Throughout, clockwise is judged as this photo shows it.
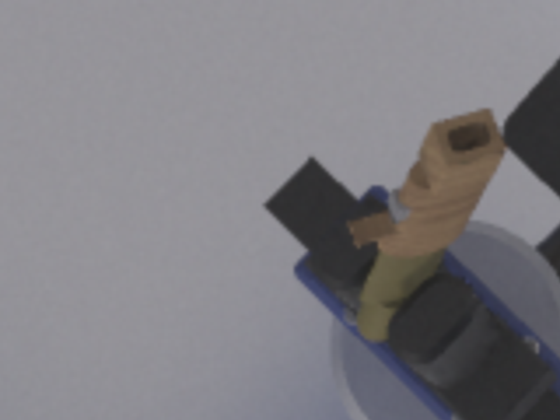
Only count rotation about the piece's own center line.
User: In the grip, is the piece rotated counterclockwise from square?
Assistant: no
